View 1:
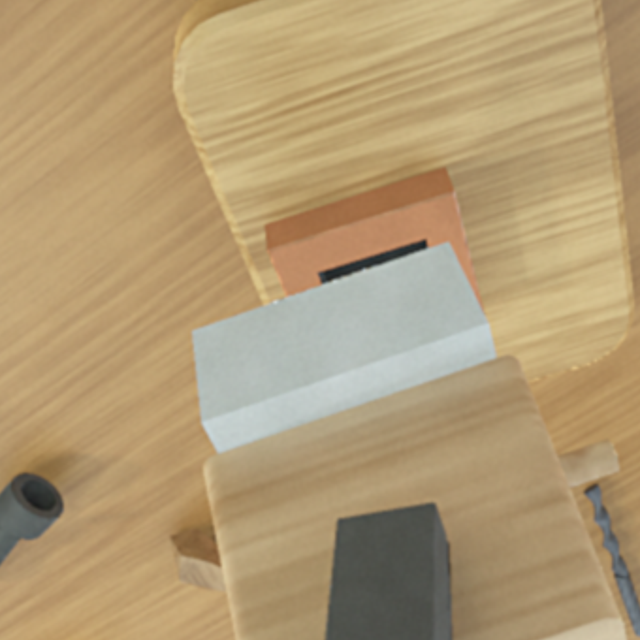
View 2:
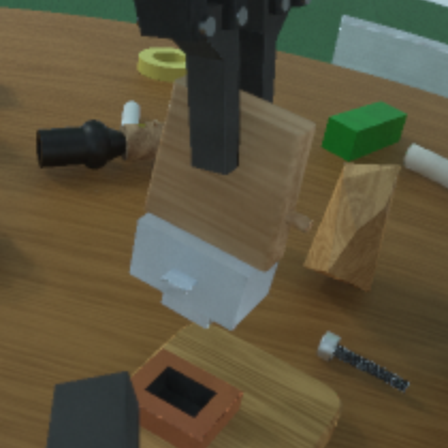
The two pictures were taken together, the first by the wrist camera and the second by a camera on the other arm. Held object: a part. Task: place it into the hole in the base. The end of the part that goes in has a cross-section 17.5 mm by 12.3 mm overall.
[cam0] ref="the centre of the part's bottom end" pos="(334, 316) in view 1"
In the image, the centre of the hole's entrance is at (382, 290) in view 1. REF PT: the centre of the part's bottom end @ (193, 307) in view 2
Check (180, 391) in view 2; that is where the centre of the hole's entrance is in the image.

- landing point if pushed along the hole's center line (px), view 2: (184, 360)
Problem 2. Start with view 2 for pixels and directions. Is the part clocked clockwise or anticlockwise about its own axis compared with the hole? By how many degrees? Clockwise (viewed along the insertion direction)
0 degrees
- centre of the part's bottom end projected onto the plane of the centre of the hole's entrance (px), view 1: (321, 238)
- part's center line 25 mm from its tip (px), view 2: (208, 246)
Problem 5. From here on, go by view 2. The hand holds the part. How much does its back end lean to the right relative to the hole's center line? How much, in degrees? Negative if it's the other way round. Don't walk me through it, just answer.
3
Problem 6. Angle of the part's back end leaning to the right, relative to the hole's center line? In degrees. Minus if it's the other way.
3
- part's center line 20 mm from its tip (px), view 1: (356, 393)
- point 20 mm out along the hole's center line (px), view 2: (188, 347)
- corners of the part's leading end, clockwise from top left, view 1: (270, 302), (375, 266), (395, 328), (295, 363)
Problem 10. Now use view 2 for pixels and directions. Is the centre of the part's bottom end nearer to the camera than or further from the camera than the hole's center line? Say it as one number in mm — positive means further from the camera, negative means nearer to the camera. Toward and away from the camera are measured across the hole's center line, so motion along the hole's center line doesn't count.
15
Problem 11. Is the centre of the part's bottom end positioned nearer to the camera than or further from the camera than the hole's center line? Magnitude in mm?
15 mm further
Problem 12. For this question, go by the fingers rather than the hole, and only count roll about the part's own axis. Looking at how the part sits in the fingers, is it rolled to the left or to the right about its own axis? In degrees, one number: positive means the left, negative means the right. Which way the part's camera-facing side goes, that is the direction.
0
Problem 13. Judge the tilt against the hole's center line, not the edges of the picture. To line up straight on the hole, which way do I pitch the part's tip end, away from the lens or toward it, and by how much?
Toward the lens, 2°
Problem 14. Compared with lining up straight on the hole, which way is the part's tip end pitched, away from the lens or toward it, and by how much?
Away from the lens, 2°
